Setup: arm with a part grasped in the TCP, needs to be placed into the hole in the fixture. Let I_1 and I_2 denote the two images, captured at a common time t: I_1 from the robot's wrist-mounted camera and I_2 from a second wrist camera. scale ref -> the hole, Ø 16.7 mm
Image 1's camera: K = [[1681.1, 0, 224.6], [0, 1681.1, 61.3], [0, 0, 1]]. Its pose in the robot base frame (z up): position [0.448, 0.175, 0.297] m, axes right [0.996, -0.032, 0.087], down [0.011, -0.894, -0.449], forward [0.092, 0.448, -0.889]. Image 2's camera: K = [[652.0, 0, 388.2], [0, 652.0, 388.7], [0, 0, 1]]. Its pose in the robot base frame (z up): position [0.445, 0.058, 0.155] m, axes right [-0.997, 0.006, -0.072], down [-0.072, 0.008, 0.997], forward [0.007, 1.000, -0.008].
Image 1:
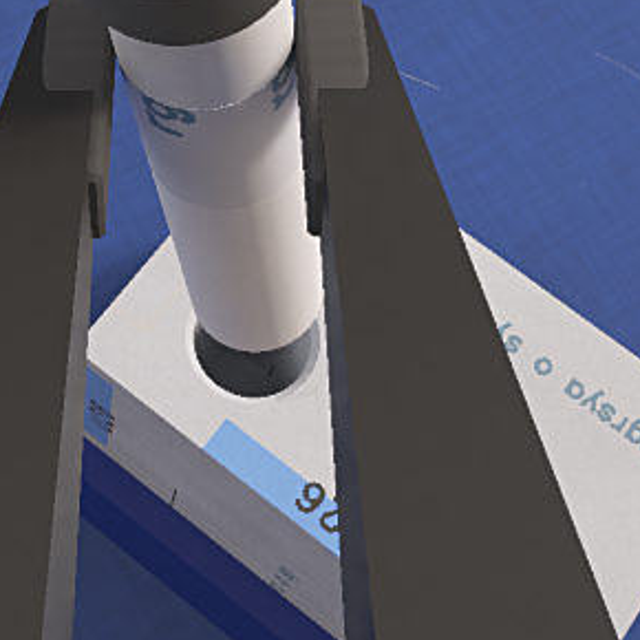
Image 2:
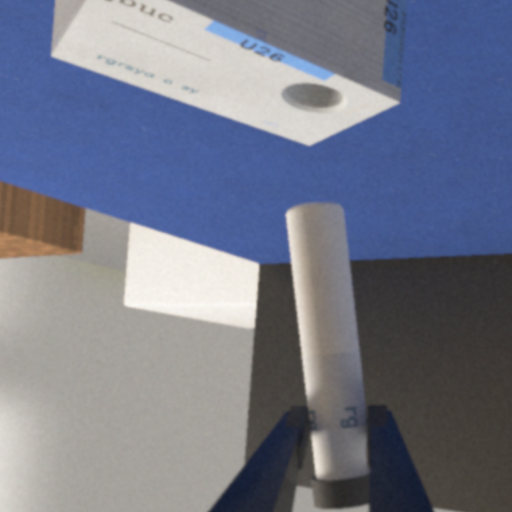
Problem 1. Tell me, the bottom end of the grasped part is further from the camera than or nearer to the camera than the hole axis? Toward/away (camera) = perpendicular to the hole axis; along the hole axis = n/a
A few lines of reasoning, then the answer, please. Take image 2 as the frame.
Image 2: tip at (314, 208), hole at (314, 98)
Image 1: tip at (257, 291), hole at (253, 337)
Let g be the gap along the axis, d the offset away from image 2's camera, and s the offset to the right in image 2
s ≈ 2.4 mm
In image 2 it looks 28.2 mm out along the axis: 0.92 g + 0.4 d = 28.2
In image 1 it looks 5.4 mm out along the axis: 0.32 g + 0.93 d - 0.19 s = 5.4
Solving: g = 32.8 mm, d = -5.0 mm
Answer: nearer

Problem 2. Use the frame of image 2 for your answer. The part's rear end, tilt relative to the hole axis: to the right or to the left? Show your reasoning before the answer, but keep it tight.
Tip at (314, 208)
50 mm back along its center line: (334, 384)
If it were straight, that would be at (301, 385)
The difference has a component of 32.8 px to the right
At about 3.55 px/mm, that's 32.8 / 3.55 = 9.2 mm
Its rear end leans asin(9.2 / 50) = 11° that way, so its tip points to the left
Answer: right

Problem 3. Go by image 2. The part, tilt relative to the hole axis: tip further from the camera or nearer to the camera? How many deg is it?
nearer, 2°
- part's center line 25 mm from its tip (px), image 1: (239, 204)
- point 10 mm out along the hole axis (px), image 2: (311, 133)
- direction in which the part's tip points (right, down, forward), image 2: [-0.11, -0.99, -0.05]
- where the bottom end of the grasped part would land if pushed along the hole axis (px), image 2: (323, 92)
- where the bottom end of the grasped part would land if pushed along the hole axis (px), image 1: (232, 369)
